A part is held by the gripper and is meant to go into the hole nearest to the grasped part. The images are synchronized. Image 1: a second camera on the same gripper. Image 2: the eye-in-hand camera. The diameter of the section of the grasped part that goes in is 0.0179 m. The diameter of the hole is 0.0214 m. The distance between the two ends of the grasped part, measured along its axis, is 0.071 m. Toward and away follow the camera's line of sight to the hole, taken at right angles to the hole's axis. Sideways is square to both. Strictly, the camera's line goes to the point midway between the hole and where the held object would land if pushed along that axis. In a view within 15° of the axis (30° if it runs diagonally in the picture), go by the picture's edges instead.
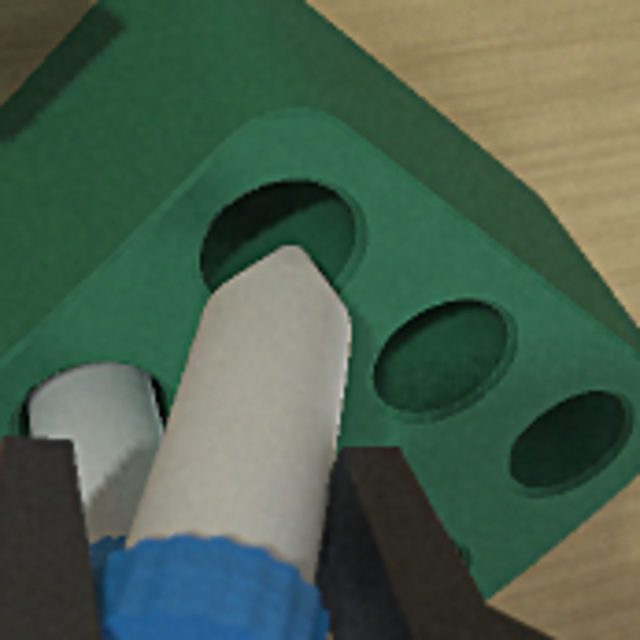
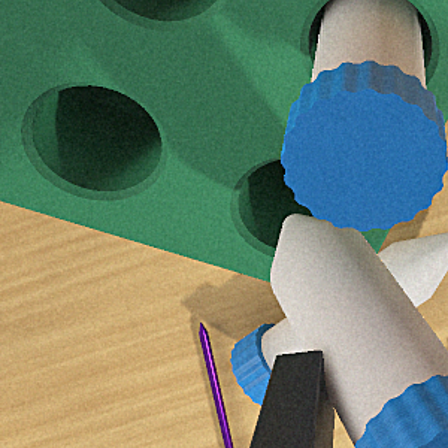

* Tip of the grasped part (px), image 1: (290, 259)
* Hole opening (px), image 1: (281, 254)
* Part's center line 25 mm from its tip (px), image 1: (265, 377)
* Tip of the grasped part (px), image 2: (294, 224)
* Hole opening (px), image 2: (295, 210)
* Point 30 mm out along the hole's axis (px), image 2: (279, 312)
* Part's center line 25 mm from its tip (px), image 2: (339, 295)
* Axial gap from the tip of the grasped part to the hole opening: 3 mm
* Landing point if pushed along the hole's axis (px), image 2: (296, 215)
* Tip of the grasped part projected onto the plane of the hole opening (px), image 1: (284, 246)
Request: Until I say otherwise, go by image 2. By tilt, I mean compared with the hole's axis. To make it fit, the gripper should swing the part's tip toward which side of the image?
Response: Right
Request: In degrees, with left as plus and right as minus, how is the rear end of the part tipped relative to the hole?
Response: -21°
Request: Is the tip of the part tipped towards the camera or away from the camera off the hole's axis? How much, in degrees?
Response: 7 degrees away
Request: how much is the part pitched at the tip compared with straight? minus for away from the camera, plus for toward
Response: -7°
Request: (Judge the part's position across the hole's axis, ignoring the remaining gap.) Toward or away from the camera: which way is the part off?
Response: Away from the camera
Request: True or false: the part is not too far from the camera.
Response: False
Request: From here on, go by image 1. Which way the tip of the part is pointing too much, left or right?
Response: It points too much to the right.
